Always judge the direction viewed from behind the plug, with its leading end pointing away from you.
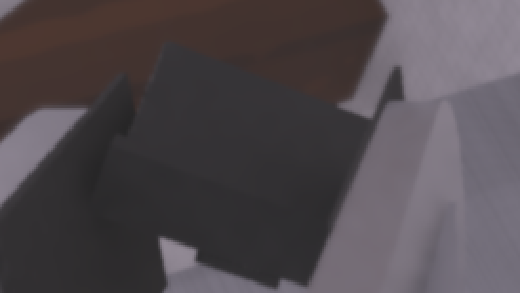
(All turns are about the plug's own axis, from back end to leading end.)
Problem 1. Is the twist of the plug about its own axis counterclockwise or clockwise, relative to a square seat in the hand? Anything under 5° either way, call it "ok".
clockwise
